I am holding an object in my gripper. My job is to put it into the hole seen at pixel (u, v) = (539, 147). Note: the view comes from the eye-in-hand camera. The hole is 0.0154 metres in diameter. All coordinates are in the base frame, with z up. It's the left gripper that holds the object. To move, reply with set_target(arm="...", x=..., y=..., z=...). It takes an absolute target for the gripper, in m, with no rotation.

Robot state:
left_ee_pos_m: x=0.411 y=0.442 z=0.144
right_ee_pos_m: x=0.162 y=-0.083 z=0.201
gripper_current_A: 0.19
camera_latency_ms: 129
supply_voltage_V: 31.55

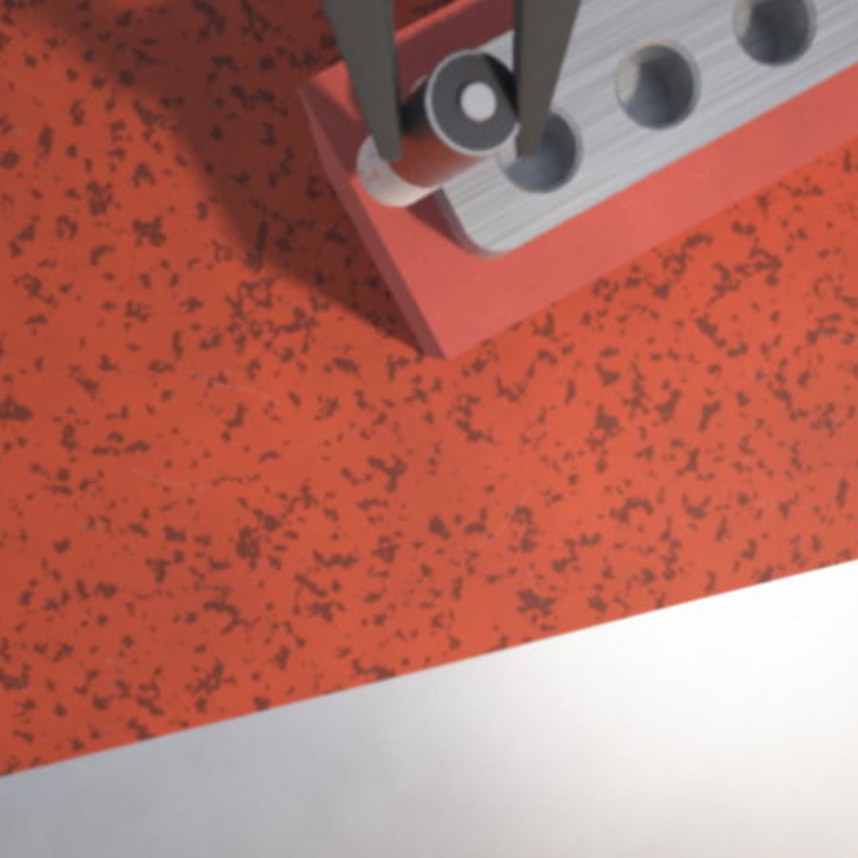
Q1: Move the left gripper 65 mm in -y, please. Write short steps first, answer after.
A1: Now at x=0.411 y=0.442 z=0.144
Move by x=0.000 y=-0.065 z=0.000
x: 0.411 + 0.000 = 0.411
y: 0.442 - 0.065 = 0.377
z: 0.144 + 0.000 = 0.144
Answer: set_target(arm="left", x=0.411, y=0.377, z=0.144)
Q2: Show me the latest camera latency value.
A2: 129 ms
